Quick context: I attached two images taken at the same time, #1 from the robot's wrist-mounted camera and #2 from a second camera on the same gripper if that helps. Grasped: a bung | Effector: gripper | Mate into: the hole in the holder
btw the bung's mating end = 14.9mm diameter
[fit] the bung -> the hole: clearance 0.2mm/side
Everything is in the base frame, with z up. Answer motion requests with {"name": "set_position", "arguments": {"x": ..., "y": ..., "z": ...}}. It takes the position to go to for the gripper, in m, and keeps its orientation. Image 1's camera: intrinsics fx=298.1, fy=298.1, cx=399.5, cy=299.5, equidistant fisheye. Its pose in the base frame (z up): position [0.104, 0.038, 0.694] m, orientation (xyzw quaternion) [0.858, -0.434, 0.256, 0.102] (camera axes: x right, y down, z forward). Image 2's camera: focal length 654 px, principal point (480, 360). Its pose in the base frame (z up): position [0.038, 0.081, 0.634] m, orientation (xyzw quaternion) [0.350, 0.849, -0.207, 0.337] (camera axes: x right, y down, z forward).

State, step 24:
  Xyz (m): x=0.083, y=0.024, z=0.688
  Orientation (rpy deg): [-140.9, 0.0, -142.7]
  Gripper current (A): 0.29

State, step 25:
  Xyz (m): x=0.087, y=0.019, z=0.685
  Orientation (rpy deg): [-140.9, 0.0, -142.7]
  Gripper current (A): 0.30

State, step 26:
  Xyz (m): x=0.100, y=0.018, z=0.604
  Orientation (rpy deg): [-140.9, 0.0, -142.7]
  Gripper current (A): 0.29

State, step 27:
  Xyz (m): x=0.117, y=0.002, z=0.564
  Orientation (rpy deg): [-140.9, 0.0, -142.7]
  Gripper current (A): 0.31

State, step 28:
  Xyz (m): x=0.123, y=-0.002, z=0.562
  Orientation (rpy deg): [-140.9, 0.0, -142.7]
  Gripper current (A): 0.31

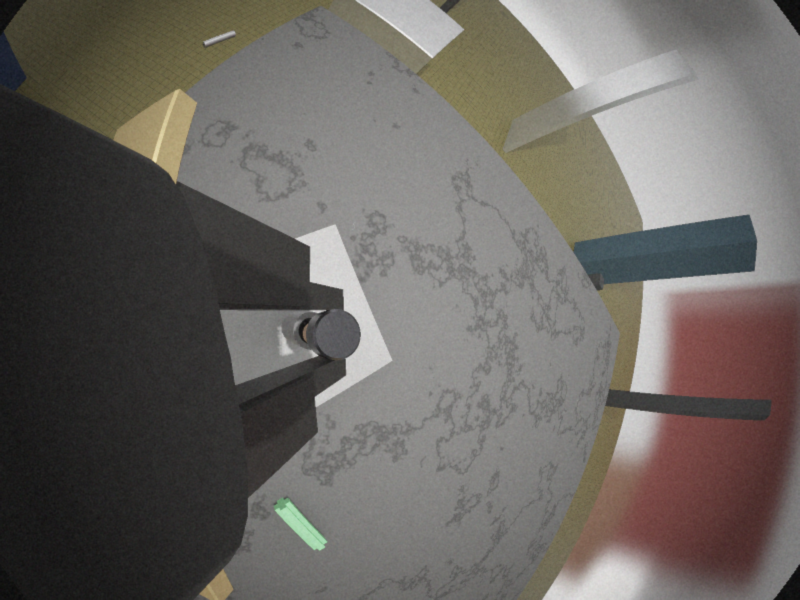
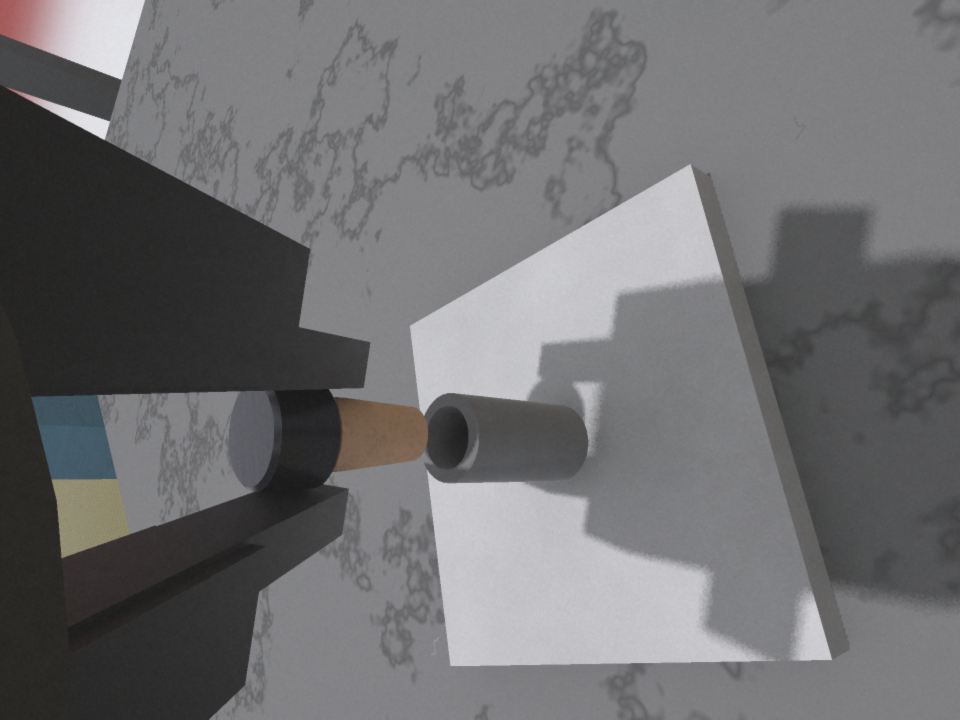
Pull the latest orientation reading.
[-140.9, 0.0, -142.7]

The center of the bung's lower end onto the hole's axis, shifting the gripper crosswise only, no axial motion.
{"name": "set_position", "arguments": {"x": 0.125, "y": -0.003, "z": 0.562}}

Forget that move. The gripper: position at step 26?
x=0.100, y=0.018, z=0.604

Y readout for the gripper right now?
-0.002

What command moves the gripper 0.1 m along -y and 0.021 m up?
{"name": "set_position", "arguments": {"x": 0.123, "y": -0.102, "z": 0.583}}
